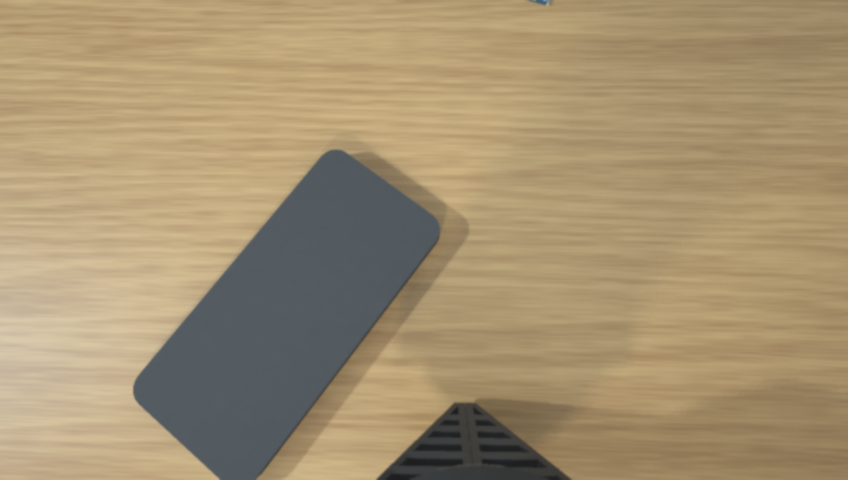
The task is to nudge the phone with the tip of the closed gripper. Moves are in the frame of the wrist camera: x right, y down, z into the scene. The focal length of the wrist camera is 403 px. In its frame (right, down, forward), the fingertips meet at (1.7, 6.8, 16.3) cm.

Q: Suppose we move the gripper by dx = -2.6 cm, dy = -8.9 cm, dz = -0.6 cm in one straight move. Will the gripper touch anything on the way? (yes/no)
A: no

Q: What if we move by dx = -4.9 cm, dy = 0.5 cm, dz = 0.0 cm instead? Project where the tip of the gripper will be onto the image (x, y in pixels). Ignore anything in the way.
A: (344, 422)
